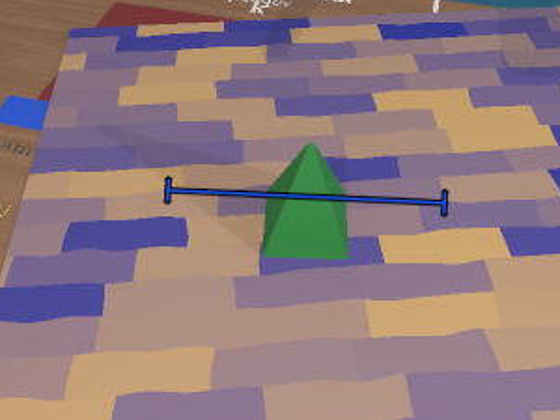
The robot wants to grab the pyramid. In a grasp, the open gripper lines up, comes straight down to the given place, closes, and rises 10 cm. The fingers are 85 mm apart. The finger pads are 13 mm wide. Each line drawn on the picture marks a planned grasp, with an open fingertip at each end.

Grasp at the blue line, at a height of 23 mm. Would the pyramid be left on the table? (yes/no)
no
